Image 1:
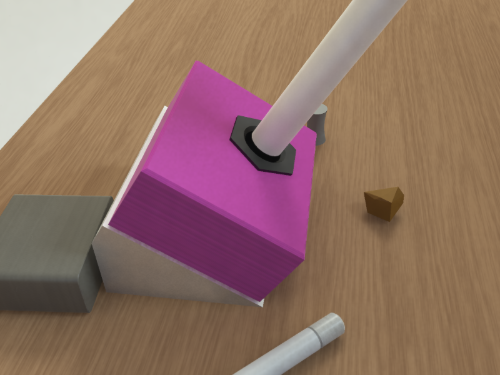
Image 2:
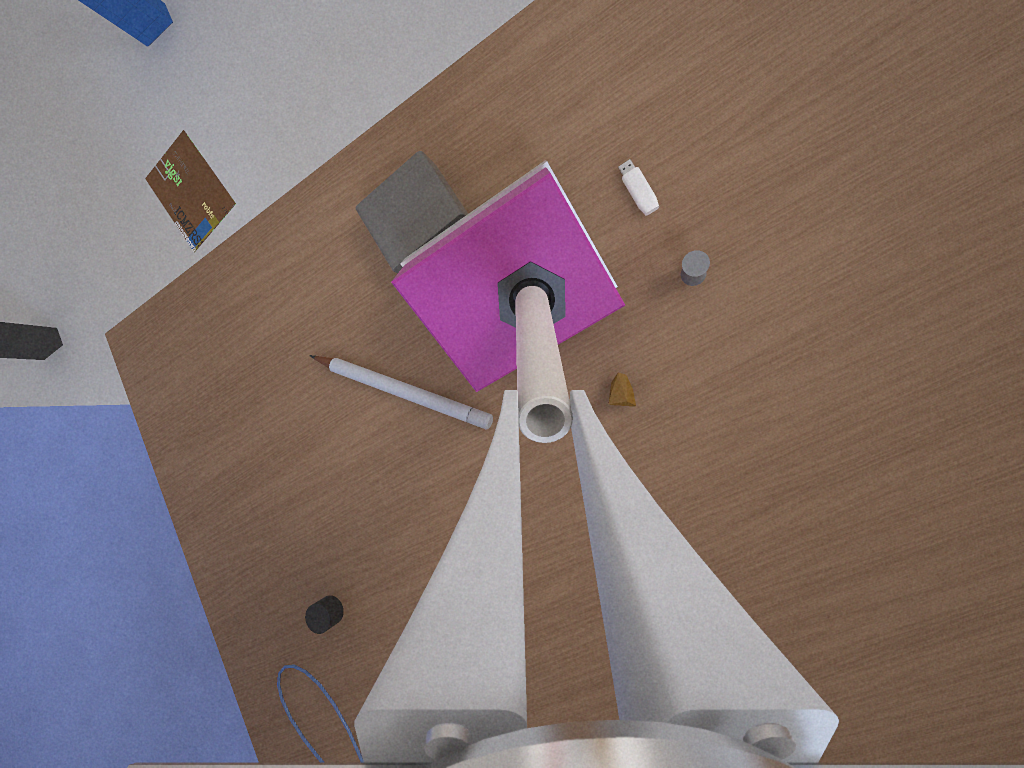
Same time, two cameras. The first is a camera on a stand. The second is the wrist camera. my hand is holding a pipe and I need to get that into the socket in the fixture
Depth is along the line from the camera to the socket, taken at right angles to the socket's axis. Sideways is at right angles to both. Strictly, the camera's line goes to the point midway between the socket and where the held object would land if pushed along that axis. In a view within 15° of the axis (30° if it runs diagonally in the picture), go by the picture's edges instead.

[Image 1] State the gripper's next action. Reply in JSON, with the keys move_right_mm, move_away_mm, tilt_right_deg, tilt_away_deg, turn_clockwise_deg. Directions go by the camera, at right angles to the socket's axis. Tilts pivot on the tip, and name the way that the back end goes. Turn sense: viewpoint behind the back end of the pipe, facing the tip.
{"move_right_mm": -0.3, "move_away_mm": 0.2, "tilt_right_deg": 0, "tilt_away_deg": 0, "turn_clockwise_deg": 0}
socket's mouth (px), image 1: (265, 144)
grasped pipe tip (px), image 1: (266, 142)
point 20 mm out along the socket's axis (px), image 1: (287, 115)
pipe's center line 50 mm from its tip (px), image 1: (328, 65)
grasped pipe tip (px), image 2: (531, 301)
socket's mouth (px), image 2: (531, 300)
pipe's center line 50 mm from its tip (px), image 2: (535, 338)
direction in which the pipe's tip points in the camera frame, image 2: [0.00, -0.46, 0.89]
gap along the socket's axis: 1.3 mm
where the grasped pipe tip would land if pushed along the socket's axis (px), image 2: (531, 301)
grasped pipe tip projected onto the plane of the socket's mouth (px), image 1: (265, 144)
